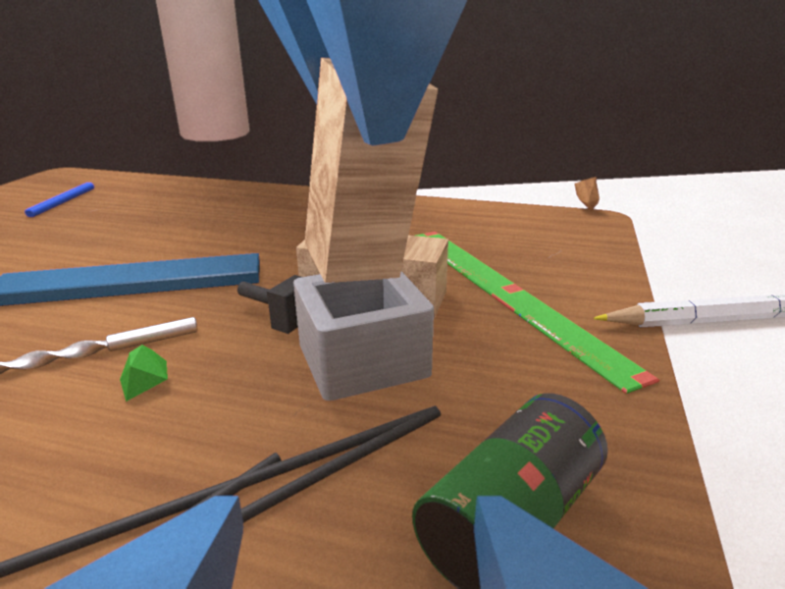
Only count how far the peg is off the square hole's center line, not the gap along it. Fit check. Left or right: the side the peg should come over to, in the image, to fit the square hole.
Right

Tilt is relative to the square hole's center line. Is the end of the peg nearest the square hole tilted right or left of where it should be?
left

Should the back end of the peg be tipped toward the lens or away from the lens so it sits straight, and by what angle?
Away from the lens, 6°

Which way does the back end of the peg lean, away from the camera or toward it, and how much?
Toward the camera, 6 degrees.

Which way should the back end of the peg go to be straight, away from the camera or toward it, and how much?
Away from the camera, 6 degrees.
